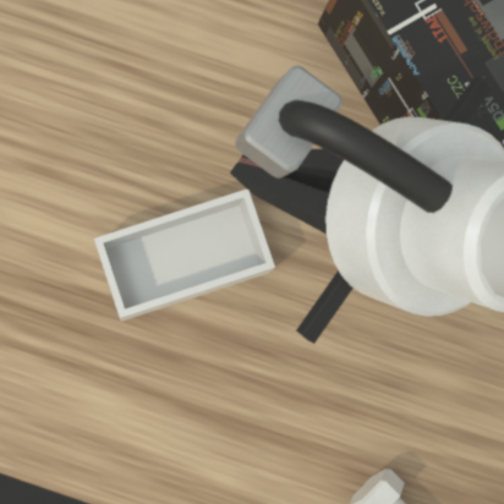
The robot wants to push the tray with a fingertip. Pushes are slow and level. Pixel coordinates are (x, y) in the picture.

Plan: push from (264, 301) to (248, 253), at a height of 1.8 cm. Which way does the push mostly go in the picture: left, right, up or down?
up

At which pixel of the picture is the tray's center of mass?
(183, 257)

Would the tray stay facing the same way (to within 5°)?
No.
